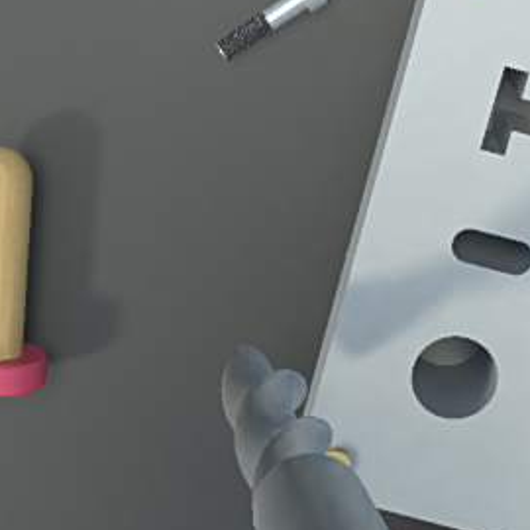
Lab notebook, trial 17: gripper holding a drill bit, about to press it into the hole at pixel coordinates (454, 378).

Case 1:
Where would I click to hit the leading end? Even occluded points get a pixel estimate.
(258, 380)
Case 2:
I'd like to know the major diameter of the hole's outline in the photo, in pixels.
87 px
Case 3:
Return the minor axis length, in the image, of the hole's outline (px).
83 px
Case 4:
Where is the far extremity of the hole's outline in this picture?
(451, 419)
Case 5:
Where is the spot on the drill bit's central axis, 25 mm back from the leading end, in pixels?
(273, 416)
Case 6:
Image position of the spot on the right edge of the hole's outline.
(498, 380)
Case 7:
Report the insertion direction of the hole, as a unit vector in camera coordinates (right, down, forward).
[0.07, -0.31, 0.95]
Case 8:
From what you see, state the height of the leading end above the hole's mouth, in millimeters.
12.4 mm
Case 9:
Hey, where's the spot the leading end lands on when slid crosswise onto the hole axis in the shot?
(458, 401)
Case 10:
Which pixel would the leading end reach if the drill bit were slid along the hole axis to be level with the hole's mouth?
(264, 358)
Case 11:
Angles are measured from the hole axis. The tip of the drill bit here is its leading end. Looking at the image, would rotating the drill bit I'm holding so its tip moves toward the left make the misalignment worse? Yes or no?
Yes
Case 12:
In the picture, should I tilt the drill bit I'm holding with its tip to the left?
No
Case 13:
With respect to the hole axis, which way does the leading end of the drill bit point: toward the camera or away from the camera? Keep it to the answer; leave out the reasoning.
Away
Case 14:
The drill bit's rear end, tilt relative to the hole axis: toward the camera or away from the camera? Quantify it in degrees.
Toward, 5°
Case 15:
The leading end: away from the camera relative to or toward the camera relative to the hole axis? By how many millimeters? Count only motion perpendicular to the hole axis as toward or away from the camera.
Toward, 1.8 mm
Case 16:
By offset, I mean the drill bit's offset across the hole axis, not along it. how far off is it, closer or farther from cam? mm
closer, 1.8 mm
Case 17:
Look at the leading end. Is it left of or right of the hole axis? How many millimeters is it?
Left, 28.6 mm
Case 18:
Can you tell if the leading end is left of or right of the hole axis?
Left
